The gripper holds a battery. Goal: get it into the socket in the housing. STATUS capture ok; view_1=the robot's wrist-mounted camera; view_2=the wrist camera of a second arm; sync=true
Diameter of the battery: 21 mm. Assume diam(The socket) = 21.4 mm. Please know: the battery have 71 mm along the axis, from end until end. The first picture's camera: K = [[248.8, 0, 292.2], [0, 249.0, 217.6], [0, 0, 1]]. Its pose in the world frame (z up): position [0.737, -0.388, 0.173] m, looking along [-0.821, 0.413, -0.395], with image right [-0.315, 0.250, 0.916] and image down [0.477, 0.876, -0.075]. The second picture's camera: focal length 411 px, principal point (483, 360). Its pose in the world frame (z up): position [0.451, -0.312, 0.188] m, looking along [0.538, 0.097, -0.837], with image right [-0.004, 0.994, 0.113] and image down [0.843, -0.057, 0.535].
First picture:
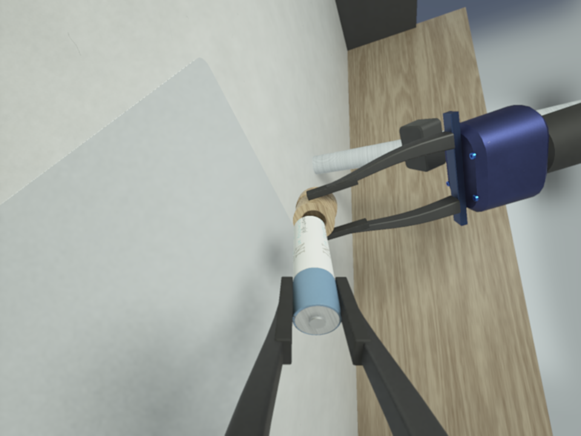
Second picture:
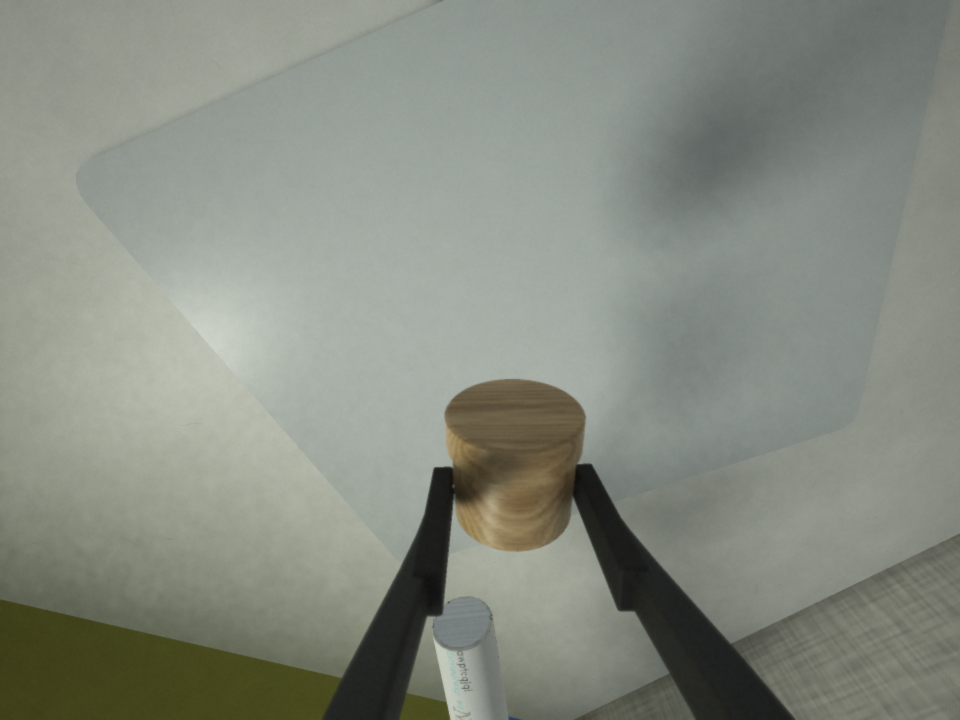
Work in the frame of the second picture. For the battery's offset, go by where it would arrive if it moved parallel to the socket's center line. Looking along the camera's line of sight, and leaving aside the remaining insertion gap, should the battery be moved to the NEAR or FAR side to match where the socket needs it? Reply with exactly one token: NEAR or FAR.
FAR
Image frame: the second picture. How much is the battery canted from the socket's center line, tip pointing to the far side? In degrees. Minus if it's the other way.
8
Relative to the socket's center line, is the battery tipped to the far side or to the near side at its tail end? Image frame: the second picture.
Near side
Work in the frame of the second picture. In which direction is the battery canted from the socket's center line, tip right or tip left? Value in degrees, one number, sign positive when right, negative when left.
-6
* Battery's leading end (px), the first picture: (309, 229)
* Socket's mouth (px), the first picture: (313, 222)
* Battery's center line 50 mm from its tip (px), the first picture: (314, 285)
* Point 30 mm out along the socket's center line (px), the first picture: (309, 240)
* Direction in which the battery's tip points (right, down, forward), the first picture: [0.01, -0.52, 0.85]
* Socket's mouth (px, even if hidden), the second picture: (512, 503)
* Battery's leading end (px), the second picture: (462, 621)
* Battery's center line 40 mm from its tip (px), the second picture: (477, 705)
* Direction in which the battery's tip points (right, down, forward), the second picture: [-0.13, -0.95, -0.28]
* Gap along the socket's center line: 44.4 mm
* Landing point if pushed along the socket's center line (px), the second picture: (457, 523)
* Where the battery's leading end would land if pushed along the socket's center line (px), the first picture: (315, 202)
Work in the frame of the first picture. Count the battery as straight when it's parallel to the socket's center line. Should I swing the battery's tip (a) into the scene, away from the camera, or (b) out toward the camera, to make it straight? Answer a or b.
a
